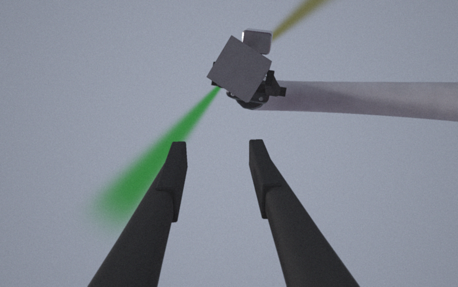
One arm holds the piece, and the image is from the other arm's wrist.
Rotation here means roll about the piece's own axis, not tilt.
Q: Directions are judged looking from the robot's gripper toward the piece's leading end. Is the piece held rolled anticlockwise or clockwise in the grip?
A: Anticlockwise

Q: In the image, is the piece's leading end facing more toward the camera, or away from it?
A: Toward
